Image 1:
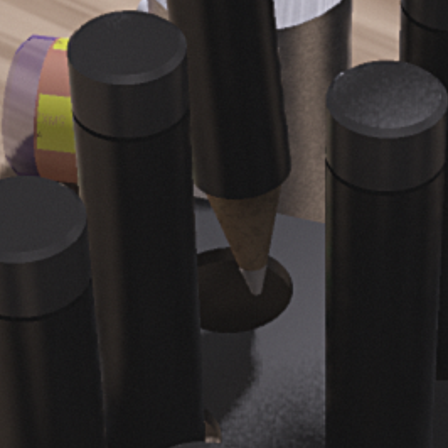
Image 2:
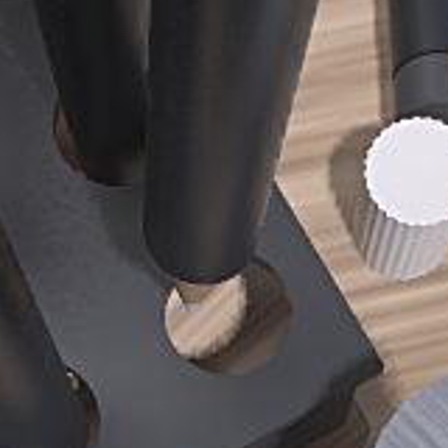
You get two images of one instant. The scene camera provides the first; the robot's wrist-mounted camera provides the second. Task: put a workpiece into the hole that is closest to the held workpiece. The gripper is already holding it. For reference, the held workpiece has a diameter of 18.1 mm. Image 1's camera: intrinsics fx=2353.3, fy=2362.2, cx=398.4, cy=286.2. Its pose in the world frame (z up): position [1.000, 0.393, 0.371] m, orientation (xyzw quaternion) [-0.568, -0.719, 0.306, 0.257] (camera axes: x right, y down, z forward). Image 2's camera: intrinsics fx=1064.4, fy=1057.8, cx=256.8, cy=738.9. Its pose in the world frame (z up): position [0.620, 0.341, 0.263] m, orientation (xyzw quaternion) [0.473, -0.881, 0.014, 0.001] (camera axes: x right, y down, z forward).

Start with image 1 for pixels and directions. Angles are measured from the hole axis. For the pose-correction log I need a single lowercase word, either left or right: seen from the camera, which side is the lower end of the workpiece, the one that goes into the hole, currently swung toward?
right
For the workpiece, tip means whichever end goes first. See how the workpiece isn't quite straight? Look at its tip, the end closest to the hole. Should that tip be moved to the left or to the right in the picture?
Left
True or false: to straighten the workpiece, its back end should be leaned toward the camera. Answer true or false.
true
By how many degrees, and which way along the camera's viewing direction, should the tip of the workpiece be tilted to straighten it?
5° away from the camera
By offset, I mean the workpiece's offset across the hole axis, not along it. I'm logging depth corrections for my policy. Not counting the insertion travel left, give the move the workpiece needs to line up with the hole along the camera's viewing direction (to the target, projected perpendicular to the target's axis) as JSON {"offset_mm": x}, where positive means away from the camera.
{"offset_mm": 4.9}
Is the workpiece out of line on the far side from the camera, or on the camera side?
On the camera side, 4.9 mm.
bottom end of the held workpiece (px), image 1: [256, 291]
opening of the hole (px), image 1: [230, 289]
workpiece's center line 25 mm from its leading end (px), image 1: [242, 182]
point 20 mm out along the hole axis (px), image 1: [227, 208]
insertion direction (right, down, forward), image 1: [-0.02, 0.73, 0.68]
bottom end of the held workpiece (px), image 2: [189, 306]
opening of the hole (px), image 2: [228, 312]
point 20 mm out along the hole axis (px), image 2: [226, 260]
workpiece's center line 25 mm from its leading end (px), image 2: [199, 237]
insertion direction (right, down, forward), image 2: [-0.01, 0.02, 1.00]
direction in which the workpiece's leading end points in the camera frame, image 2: [-0.12, 0.03, 0.99]
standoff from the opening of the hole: 0.37 cm
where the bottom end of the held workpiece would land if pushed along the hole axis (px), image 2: [190, 315]
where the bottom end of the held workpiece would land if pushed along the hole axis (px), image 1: [256, 306]
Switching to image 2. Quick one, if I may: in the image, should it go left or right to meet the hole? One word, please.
right
